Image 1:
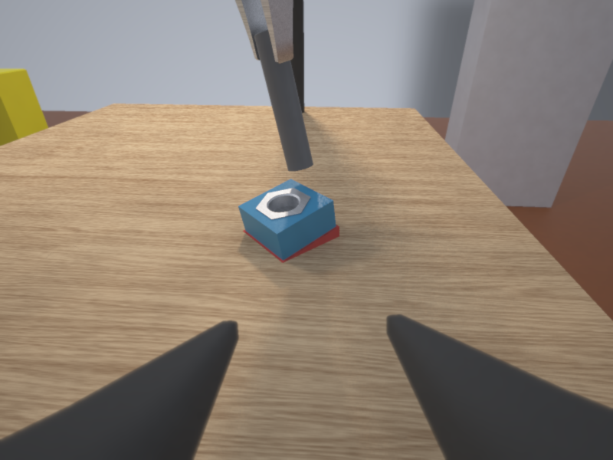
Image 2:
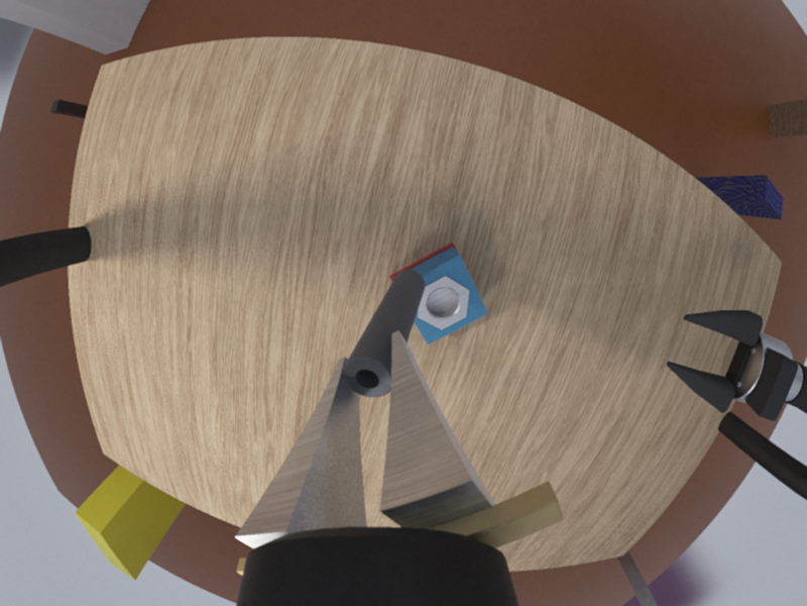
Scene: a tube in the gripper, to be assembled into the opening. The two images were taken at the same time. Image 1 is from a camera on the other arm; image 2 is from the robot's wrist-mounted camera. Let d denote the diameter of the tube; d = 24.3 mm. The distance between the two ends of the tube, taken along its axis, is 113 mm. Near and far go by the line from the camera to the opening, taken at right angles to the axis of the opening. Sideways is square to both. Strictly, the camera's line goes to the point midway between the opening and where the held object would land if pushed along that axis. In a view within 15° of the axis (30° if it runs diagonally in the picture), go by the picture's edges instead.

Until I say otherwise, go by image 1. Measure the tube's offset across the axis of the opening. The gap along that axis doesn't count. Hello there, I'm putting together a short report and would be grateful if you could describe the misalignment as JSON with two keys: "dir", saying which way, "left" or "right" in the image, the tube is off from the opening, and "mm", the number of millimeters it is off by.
{"dir": "right", "mm": 21.1}
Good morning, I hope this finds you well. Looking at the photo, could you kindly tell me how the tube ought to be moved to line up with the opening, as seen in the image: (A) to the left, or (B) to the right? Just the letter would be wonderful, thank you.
A
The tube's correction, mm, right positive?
-21.1 mm
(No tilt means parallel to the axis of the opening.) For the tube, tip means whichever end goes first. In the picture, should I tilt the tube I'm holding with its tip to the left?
Yes
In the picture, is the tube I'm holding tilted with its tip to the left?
No
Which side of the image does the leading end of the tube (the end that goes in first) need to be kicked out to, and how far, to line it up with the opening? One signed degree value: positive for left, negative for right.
4°
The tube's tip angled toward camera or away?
toward
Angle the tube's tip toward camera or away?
away
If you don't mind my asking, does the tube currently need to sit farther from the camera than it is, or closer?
closer
